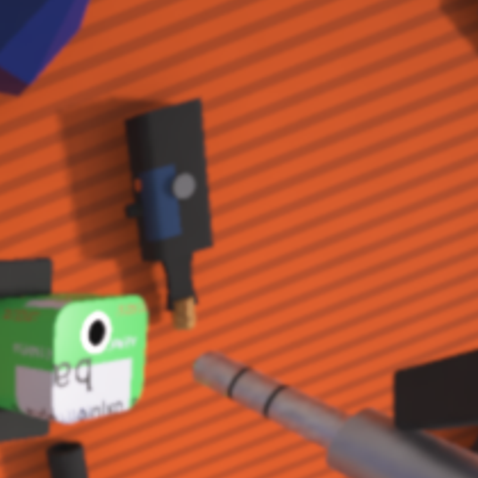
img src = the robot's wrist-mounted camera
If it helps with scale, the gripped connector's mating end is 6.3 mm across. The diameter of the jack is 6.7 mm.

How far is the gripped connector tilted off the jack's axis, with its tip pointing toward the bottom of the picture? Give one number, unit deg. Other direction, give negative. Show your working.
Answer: Tip at (201, 364)
30 mm back along its center line: (350, 438)
If it were straight, that would be at (374, 386)
The difference has a component of 54.9 px toward the bottom of the picture
At about 6.63 px/mm, that's 54.9 / 6.63 = 8.3 mm
Its rear end leans asin(8.3 / 30) = 16° that way, so its tip points toward the top of the picture
So: -16
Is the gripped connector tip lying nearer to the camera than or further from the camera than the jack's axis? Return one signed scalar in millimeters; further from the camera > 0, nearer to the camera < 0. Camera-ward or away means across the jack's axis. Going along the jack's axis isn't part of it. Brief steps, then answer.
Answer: Tip at (201, 364), jack at (96, 332)
Gap along the axis ≈ 29.2 mm
Pushed straight in, it lands at (86, 349)
Its miss has a component of 7.5 px nearer to the camera
Scale that way ≈ 3.09 px/mm
Offset = 7.5 / 3.09 = 2.4 mm
So: -2.4
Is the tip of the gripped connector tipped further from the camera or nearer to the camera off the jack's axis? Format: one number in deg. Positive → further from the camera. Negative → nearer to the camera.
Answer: 1
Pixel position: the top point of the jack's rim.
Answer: (99, 317)
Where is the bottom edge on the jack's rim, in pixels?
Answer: (94, 347)
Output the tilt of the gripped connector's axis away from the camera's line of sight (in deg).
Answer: 57
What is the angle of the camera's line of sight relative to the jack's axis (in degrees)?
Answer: 48
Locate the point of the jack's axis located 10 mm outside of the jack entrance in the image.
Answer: (132, 336)
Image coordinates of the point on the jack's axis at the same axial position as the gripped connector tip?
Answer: (213, 344)
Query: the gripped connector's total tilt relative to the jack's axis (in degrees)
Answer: 16
